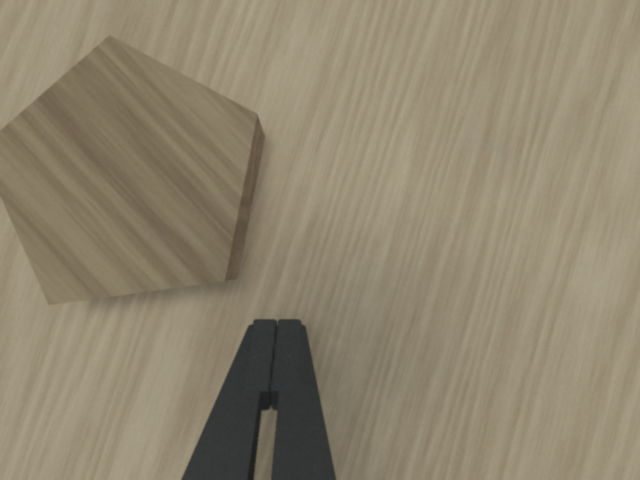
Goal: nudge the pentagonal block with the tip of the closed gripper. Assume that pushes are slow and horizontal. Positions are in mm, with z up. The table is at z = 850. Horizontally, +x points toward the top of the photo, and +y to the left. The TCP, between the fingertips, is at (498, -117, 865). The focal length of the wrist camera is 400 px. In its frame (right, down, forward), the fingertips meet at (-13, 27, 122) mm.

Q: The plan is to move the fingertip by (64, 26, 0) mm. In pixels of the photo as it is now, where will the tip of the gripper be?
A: (195, 123)

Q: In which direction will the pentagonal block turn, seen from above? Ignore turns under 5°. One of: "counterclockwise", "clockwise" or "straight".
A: counterclockwise

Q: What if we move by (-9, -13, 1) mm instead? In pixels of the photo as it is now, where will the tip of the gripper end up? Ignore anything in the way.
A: (319, 358)
